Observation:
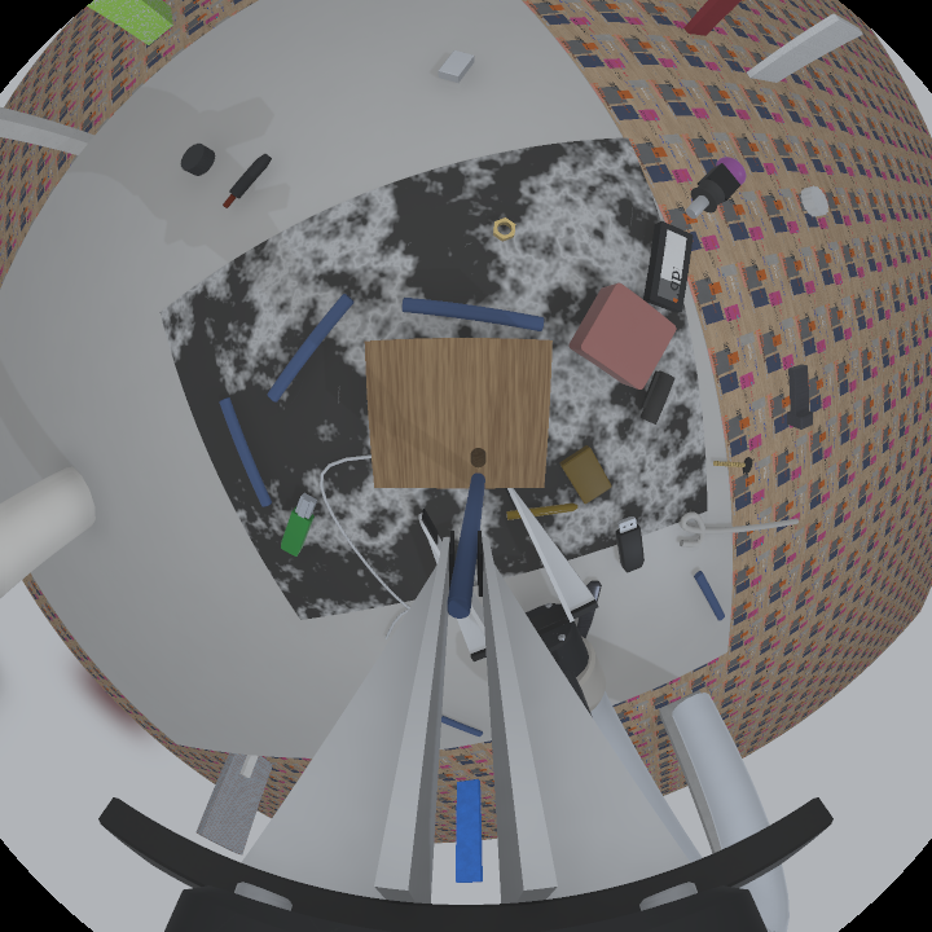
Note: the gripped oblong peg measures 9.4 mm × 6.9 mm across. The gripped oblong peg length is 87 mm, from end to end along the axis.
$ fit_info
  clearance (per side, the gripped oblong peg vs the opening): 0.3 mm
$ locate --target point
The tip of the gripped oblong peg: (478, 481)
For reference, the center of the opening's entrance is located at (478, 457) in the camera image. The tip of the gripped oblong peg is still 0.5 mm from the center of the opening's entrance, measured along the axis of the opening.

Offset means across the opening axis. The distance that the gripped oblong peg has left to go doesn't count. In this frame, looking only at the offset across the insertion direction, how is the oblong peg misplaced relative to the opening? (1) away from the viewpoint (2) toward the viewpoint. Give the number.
1
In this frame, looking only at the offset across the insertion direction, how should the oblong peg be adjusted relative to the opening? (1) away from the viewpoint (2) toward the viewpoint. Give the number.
2
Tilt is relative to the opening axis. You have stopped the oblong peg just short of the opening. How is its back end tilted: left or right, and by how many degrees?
Left, 5.6°
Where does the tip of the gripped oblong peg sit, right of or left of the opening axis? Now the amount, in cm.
Left, 0.11 cm
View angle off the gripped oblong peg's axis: 25.6°
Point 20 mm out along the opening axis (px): (479, 472)
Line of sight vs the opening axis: 18.7°
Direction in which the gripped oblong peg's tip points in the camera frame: [0.09, -0.39, 0.92]
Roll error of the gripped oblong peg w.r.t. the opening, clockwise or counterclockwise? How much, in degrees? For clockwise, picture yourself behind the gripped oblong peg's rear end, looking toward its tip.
Clockwise, 1.4°
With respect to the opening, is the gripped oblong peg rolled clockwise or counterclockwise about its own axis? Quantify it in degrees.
Clockwise, 1.4°
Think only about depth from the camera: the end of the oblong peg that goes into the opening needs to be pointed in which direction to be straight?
Away from the camera
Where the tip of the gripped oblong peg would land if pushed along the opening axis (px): (478, 480)
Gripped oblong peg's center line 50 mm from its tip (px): (469, 538)
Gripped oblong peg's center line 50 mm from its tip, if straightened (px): (482, 532)
